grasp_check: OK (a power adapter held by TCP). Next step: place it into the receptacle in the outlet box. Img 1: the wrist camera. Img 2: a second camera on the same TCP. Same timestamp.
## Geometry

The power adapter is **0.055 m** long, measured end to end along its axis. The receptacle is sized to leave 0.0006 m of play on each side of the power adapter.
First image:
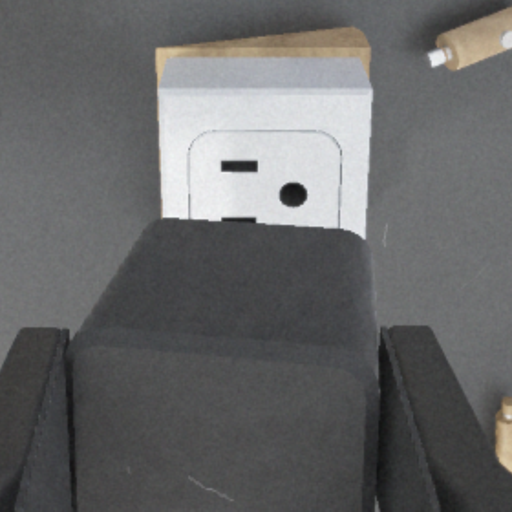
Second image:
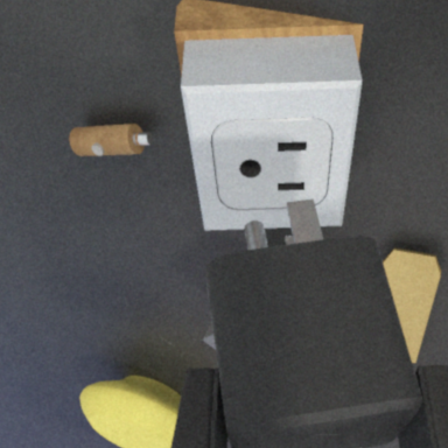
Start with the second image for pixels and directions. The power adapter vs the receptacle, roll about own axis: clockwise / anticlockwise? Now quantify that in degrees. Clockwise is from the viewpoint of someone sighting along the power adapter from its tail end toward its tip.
0°

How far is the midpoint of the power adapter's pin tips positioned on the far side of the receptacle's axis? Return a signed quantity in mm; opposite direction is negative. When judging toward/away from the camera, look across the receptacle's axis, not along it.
-2

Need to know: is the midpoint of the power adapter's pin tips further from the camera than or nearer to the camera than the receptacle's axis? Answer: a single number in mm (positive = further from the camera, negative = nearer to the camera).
-2

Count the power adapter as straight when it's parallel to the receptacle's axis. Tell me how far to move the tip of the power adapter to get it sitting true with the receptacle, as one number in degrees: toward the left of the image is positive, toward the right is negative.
-7°

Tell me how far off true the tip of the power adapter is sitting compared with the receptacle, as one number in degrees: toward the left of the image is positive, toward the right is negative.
7°

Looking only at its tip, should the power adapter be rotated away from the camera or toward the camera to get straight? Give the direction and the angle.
Away from the camera, 8°
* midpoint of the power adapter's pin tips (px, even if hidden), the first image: [264, 264]
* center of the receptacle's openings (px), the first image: [264, 194]
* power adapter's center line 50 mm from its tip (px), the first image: [221, 432]
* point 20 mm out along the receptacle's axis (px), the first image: [266, 245]
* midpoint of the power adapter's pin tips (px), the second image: [277, 222]
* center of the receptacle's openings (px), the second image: [272, 168]
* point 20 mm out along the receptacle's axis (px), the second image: [275, 222]
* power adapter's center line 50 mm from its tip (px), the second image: [318, 416]
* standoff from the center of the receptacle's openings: 22 mm
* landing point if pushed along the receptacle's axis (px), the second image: [274, 160]
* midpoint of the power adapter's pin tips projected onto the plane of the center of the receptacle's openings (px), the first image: [261, 204]

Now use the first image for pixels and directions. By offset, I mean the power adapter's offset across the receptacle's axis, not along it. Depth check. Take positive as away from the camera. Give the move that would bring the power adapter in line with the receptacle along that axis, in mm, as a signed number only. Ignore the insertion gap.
-2

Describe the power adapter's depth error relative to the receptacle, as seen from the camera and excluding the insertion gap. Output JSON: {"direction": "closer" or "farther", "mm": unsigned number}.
{"direction": "farther", "mm": 2}
